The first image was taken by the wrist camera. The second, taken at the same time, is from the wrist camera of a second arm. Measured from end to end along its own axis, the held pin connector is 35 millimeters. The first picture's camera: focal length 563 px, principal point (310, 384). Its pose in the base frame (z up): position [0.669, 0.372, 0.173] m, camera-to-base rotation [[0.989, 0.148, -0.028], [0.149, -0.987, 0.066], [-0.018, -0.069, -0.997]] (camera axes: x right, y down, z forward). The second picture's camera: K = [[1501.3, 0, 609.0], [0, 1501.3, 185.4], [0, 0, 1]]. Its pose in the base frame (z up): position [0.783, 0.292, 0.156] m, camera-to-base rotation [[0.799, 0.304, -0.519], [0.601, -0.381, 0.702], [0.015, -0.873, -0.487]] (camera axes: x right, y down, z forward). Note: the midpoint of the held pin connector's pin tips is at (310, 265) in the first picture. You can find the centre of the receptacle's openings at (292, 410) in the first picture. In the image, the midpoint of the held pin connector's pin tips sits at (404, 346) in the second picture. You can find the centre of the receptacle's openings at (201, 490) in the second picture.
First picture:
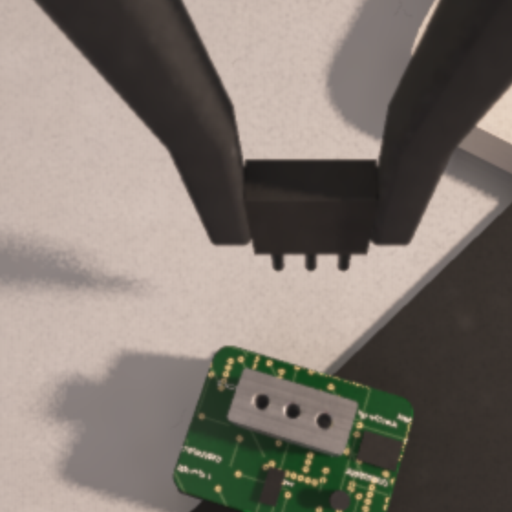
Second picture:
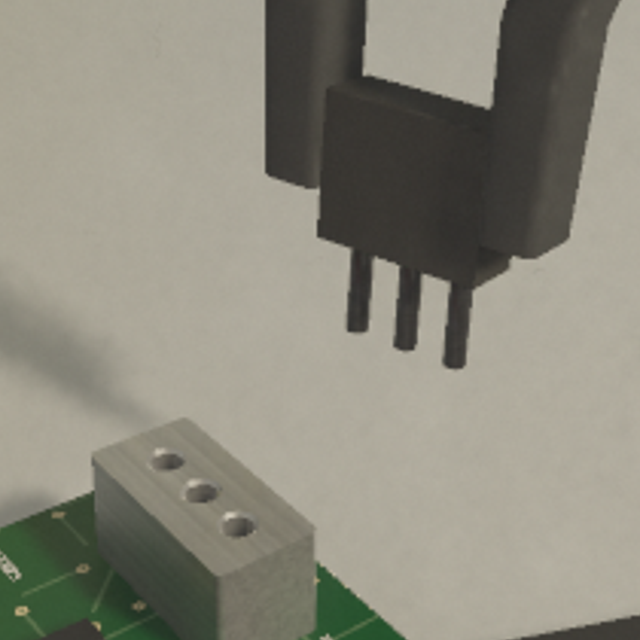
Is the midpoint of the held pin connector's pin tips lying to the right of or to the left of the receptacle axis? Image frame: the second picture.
Right
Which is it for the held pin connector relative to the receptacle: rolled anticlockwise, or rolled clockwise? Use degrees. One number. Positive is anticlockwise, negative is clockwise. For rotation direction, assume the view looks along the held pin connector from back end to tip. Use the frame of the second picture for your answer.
17
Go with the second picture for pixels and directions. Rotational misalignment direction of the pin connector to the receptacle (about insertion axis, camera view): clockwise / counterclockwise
counterclockwise
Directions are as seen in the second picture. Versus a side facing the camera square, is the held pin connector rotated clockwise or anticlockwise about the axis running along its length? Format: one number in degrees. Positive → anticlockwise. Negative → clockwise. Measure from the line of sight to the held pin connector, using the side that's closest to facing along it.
-33
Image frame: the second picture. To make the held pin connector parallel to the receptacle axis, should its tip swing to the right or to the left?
Right
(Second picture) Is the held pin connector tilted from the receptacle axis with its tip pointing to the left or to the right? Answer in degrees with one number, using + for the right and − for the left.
-3
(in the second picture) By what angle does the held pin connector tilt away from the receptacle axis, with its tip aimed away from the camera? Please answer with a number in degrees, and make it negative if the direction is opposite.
-5
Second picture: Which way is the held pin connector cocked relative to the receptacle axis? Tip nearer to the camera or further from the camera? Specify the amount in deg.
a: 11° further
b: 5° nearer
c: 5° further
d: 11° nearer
b
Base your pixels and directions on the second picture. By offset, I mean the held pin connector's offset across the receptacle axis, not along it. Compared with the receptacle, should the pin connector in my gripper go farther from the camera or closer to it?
It should go closer to the camera.
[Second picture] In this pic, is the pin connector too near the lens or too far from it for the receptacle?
Too far
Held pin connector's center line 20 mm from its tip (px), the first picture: (310, 222)
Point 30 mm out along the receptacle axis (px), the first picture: (290, 391)
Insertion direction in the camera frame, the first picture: [-0.01, 0.17, 0.99]
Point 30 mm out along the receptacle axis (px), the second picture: (194, 270)
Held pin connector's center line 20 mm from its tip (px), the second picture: (416, 210)
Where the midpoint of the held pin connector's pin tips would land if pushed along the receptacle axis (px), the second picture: (403, 372)
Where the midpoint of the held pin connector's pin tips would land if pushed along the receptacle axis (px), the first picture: (310, 272)
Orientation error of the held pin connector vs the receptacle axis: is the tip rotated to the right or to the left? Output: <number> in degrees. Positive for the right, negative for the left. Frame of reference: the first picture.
1
